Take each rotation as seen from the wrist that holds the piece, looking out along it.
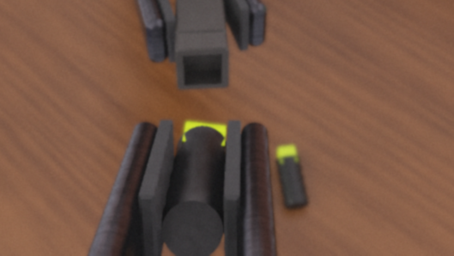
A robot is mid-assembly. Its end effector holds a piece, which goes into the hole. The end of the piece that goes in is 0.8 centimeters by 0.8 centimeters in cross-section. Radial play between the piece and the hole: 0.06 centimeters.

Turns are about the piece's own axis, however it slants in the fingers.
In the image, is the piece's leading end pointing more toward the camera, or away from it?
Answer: away
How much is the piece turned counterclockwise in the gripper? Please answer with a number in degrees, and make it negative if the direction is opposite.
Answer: -7
